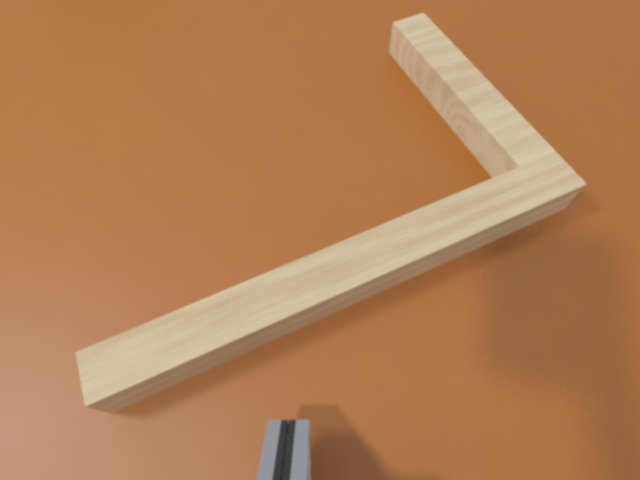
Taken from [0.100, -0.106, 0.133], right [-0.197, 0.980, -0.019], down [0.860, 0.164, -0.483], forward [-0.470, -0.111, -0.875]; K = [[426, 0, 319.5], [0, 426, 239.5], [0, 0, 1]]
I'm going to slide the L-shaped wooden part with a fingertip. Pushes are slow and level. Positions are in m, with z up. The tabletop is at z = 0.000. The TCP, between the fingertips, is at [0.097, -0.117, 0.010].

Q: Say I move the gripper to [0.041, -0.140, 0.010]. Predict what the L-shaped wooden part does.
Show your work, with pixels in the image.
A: The push goes from [290, 450] to [261, 249].
In the image, it goes mostly up.
The center of mass is at [396, 199]. Projected to the push's height, it's at [397, 195].
The push's line passes left of the center of mass.
Pushing up, left of the center of mass, turns it clockwise.
Answer: It slides, and turns clockwise by about 20° (seen from above).

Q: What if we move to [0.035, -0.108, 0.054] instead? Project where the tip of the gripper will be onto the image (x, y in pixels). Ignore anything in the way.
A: [374, 162]

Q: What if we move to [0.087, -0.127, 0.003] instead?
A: [267, 408]

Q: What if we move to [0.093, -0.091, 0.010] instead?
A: [392, 456]
